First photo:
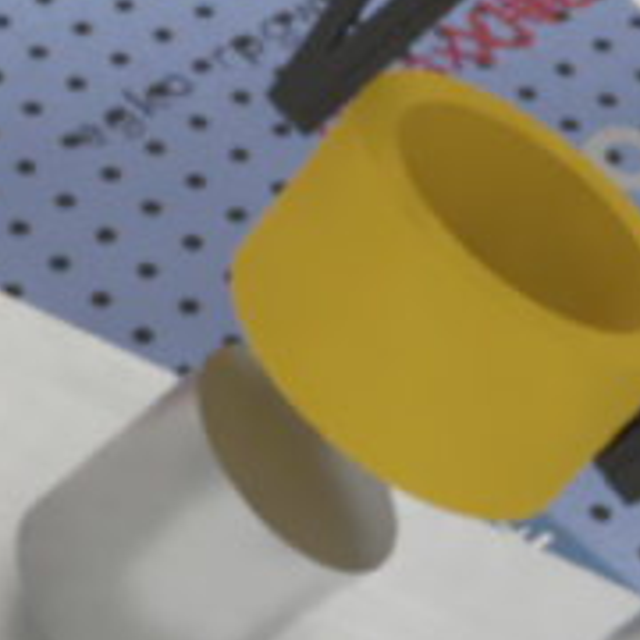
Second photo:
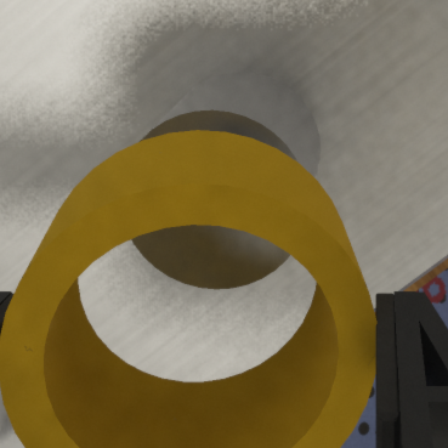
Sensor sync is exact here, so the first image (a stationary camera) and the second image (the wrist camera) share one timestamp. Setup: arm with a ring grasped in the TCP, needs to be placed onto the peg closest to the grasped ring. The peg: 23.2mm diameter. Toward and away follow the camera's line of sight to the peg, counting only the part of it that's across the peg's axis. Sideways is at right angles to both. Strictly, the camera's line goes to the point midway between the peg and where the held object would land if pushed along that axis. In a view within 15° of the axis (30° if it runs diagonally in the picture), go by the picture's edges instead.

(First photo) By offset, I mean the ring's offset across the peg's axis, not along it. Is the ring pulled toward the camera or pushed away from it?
pushed
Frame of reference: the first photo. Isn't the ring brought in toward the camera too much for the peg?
No
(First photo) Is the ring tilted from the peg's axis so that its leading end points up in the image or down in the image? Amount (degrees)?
Down, 10°
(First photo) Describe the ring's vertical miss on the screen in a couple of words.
Too far up
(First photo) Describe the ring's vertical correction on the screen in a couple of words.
Move it down
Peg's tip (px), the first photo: (299, 456)
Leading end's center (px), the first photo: (397, 369)
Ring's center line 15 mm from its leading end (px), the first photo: (503, 245)
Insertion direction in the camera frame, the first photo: [-0.65, 0.55, 0.53]
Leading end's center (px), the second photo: (200, 275)
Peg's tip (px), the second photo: (214, 201)
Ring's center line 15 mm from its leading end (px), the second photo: (196, 341)
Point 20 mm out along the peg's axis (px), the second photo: (176, 270)
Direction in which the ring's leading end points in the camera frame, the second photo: [-0.17, -0.22, 0.96]
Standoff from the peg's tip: 9.7 mm
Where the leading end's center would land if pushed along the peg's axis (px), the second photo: (216, 242)
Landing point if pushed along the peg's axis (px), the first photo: (318, 432)
